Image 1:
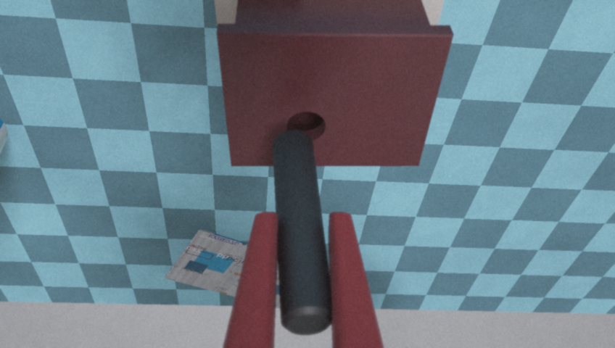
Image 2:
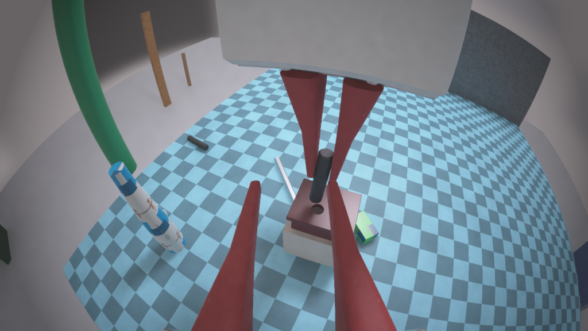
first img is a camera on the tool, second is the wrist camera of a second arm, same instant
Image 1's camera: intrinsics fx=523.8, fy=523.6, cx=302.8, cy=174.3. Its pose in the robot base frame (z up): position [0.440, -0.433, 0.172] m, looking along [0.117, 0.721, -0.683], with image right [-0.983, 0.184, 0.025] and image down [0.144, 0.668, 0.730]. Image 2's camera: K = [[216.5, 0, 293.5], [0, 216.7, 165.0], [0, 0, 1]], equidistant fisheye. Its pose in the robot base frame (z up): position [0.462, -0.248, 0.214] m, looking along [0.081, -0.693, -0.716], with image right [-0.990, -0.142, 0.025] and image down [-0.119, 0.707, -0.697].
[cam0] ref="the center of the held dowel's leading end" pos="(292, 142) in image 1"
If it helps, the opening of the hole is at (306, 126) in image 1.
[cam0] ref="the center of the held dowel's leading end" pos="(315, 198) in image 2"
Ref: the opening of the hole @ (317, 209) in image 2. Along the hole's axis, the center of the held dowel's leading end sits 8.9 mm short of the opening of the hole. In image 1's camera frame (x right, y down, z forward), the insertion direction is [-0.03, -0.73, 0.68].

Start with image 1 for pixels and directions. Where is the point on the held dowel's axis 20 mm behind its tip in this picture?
(297, 205)
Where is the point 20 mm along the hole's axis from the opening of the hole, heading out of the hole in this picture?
(308, 183)
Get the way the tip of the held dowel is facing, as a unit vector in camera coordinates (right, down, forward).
[-0.07, -0.73, 0.68]
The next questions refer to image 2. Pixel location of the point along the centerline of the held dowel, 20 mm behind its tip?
(319, 182)
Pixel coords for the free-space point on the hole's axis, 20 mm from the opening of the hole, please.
(320, 194)
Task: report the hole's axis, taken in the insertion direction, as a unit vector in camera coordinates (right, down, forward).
[-0.03, 0.70, 0.72]
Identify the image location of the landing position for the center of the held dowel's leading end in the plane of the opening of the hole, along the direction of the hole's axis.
(314, 205)
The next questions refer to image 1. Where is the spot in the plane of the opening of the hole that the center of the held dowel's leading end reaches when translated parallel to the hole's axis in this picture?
(292, 118)
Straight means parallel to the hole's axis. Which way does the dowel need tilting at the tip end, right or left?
Right
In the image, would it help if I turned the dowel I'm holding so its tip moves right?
Yes
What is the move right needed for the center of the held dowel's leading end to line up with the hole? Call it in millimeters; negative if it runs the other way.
+3.5
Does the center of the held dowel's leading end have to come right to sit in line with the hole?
yes
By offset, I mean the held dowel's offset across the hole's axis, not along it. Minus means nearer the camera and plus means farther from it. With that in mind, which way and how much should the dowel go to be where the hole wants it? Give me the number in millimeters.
+3.0 mm
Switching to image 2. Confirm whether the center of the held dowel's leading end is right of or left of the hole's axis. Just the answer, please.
left
